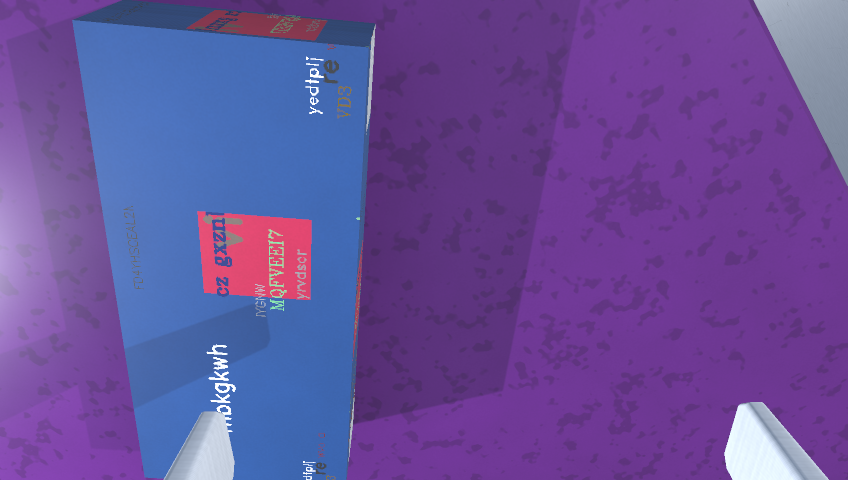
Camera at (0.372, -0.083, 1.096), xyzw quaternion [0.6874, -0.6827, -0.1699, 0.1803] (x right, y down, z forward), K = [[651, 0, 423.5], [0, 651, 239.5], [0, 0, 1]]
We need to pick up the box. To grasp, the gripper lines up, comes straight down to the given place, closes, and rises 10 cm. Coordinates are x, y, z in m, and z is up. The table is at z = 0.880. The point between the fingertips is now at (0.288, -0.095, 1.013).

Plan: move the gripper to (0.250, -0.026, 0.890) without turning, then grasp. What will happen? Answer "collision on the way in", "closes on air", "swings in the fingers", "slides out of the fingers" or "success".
success

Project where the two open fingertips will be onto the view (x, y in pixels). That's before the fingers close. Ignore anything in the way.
(137, 263) and (375, 260)

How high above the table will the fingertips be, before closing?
0.010 m

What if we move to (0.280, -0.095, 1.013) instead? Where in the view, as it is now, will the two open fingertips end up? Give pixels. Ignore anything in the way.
(235, 473) and (719, 465)

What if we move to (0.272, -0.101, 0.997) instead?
(286, 435) and (705, 427)
